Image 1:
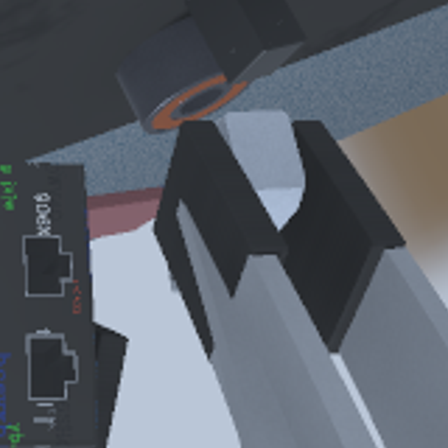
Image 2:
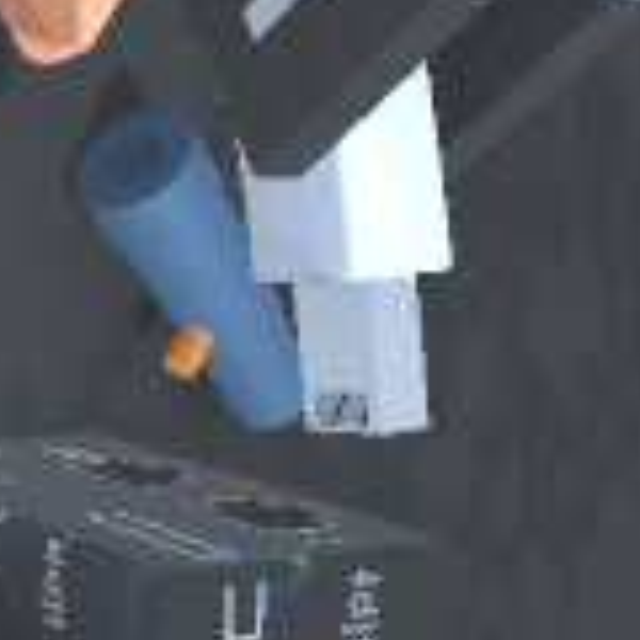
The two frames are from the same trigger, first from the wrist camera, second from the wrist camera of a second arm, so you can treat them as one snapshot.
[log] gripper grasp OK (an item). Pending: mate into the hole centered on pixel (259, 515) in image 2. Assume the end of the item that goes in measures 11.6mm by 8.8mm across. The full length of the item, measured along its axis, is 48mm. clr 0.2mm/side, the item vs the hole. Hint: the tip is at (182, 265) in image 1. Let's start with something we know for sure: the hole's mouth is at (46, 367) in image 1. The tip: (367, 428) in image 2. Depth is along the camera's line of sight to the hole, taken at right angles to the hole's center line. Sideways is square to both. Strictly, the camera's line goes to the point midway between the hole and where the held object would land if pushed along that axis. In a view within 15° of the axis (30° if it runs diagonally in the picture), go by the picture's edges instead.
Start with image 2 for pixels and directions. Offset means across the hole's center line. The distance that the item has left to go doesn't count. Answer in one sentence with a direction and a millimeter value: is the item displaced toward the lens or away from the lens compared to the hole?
It is displaced 33.9 mm away from the lens.

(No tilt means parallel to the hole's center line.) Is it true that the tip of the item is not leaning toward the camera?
No

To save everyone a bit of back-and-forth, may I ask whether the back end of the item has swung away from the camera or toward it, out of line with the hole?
Away

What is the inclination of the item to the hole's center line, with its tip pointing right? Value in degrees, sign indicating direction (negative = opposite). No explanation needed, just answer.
6

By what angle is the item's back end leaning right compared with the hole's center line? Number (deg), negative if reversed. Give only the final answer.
-6

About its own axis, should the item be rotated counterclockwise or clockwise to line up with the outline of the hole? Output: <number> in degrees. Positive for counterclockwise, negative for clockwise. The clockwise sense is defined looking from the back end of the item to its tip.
-3
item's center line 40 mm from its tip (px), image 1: (249, 172)
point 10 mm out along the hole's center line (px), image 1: (60, 356)
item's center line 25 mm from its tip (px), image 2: (341, 173)
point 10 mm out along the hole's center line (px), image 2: (262, 396)
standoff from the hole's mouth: 2.6 mm
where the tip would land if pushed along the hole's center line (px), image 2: (366, 454)
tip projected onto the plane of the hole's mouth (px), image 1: (177, 269)
